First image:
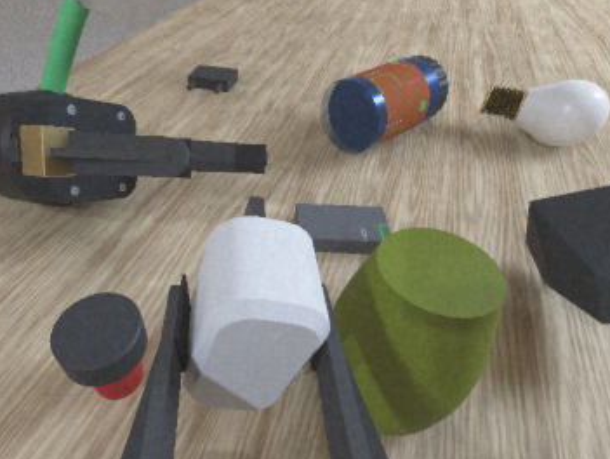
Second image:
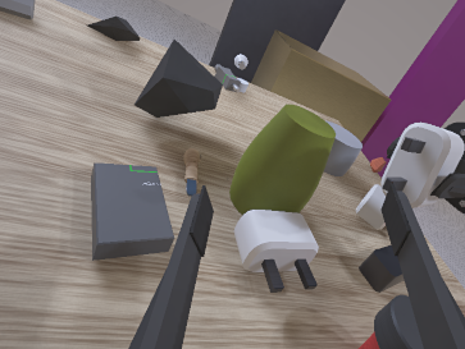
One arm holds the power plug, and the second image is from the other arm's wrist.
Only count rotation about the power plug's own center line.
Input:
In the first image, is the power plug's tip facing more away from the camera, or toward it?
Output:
Away
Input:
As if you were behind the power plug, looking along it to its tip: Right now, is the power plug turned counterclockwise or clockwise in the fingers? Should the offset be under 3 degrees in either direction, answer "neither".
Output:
Clockwise
